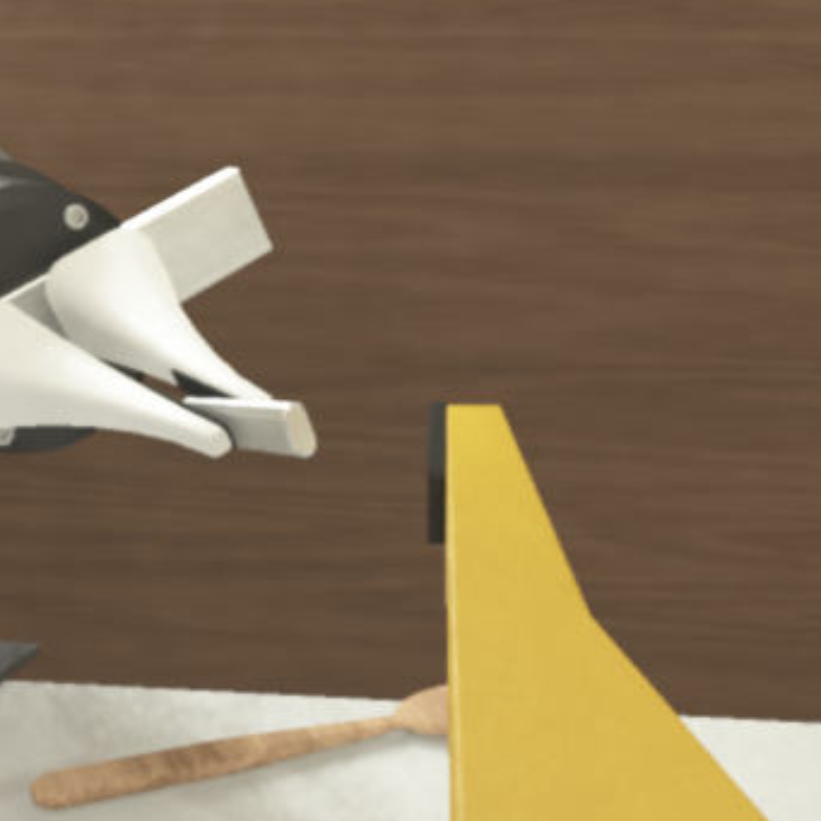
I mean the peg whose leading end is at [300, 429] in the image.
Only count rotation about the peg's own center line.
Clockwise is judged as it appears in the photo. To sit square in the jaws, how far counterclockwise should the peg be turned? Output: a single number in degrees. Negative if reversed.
9
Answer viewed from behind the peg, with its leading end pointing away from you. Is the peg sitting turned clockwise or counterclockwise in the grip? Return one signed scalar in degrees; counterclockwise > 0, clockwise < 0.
9
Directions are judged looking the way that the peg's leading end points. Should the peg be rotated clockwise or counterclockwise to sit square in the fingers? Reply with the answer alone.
clockwise
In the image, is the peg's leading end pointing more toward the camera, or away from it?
toward
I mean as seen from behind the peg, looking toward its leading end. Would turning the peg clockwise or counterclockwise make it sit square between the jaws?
clockwise
